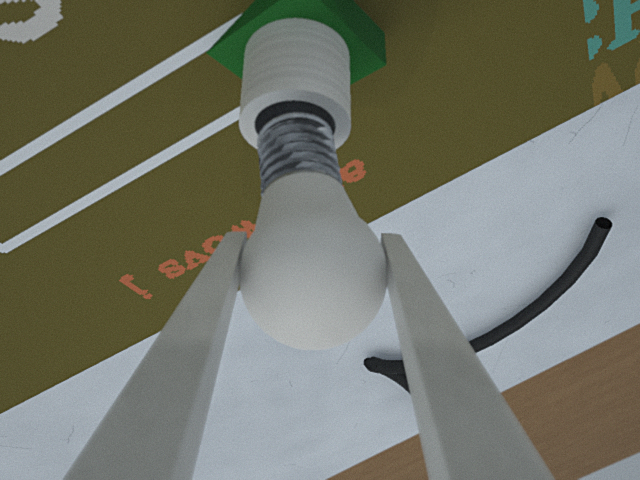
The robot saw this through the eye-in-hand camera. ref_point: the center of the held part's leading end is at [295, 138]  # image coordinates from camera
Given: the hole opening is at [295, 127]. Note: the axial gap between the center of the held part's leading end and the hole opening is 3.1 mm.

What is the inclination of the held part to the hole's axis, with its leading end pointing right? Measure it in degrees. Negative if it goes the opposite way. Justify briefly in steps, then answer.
Leading end at [295, 138]
30 mm back along its center line: [310, 253]
If it were straight, that would be at [291, 263]
The difference has a component of 18.7 px right
At about 5.2 px/mm, that's 18.7 / 5.2 = 3.6 mm
Its tail end leans asin(3.6 / 30) = 7° that way, so its leading end points left
Answer: -7
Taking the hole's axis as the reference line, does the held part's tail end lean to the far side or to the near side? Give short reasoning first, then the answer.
If it were straight, the held part would be seen about 53° from end-on
It's seen about 47° from end-on
Its tail end leans 53 - 47 = 6° to the near side, so its leading end points to the far side
Answer: near side
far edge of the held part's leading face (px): [294, 162]
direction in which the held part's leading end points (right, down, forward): [-0.12, -0.82, 0.56]
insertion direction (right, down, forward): [0.01, -0.89, 0.46]
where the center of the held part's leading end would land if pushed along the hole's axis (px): [295, 127]
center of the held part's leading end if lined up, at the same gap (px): [294, 138]
